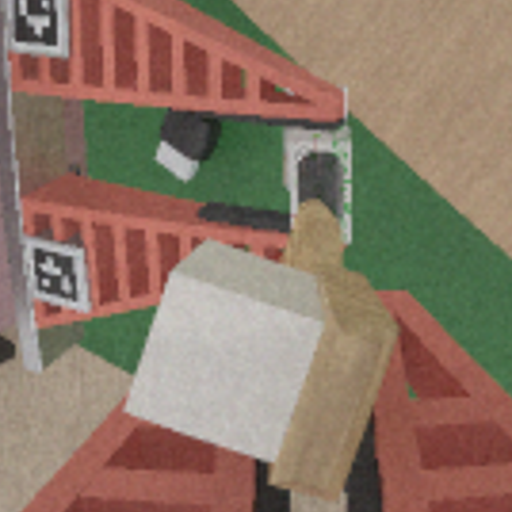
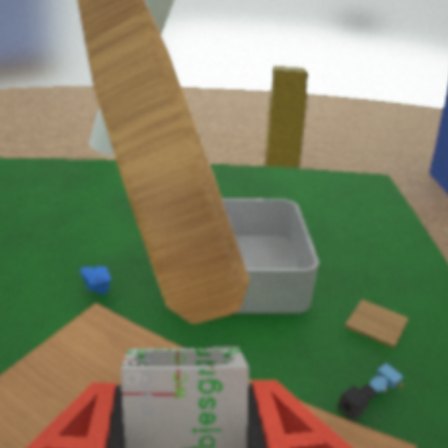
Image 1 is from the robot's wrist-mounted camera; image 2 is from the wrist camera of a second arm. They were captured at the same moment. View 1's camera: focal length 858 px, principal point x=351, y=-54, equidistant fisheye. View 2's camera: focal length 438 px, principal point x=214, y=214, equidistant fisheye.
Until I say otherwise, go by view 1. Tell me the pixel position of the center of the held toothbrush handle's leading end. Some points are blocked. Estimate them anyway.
x=304, y=236
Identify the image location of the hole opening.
x=320, y=194
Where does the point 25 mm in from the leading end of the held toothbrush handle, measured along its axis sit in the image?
x=306, y=250
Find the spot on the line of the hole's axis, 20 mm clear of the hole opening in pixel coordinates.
x=323, y=236
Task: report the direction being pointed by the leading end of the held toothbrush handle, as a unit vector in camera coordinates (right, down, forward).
[-0.07, 0.25, 0.97]
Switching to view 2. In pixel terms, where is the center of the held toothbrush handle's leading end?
x=215, y=315
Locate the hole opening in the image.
x=184, y=358
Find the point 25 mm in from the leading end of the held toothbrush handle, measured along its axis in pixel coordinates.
x=165, y=174
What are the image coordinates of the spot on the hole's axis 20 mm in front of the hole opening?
x=183, y=246
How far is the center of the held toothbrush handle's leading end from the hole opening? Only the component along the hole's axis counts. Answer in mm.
8.5 mm
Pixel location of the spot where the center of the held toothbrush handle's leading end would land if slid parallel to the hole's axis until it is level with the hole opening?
x=215, y=363
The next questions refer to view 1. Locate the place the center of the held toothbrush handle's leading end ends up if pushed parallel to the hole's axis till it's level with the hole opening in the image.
x=304, y=219
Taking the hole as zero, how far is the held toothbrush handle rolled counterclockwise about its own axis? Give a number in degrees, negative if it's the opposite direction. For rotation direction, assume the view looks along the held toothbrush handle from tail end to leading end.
-19
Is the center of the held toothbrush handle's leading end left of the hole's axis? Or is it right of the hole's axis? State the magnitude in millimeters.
Left, 3.4 mm
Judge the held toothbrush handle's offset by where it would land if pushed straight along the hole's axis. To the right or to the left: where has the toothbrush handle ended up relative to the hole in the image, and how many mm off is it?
To the left, 3.4 mm
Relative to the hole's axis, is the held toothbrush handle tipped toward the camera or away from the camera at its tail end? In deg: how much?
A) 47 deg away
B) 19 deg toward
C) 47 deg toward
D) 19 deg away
B
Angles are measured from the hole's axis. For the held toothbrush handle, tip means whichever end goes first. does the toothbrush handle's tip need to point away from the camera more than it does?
no
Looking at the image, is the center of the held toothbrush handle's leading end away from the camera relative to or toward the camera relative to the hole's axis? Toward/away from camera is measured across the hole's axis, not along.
Away
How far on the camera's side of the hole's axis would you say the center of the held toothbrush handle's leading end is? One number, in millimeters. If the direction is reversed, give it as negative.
-5.2
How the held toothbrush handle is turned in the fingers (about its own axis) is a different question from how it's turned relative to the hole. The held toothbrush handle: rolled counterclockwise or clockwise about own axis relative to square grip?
Clockwise
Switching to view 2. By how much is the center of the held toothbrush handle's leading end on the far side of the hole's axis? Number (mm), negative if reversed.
-2.9
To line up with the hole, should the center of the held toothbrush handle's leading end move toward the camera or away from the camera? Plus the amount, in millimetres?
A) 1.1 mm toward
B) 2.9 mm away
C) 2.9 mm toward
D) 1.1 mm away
B
